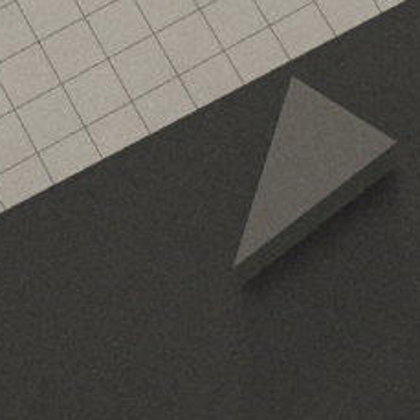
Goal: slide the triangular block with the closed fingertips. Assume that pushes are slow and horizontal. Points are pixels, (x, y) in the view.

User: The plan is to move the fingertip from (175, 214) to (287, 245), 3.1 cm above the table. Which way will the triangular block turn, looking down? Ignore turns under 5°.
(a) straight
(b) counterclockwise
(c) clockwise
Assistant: b
